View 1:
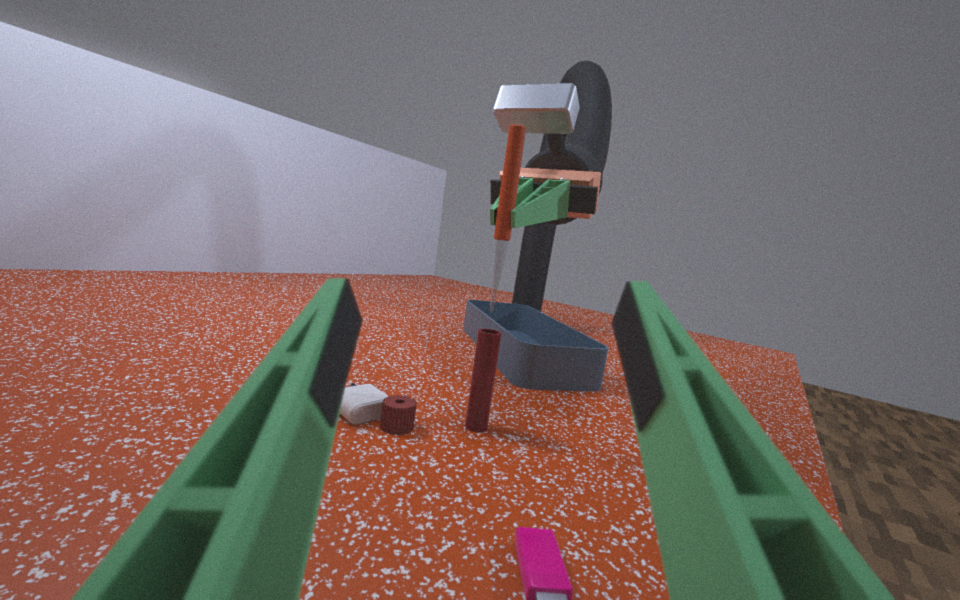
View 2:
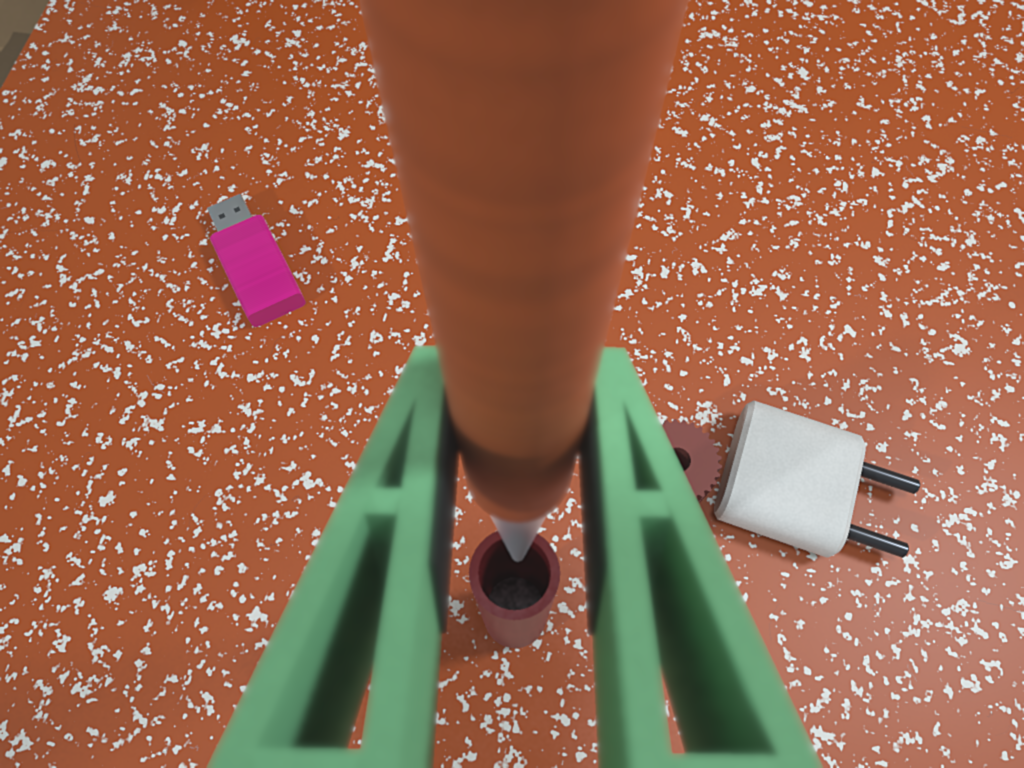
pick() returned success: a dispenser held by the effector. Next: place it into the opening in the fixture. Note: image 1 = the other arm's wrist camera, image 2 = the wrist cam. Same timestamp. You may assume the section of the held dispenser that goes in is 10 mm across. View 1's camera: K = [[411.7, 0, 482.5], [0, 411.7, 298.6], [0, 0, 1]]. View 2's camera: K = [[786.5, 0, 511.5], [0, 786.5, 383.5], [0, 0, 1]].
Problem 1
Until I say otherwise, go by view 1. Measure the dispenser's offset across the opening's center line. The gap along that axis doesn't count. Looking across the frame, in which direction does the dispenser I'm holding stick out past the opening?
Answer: To the left.
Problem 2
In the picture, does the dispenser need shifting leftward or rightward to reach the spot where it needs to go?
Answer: It needs shifting rightward.
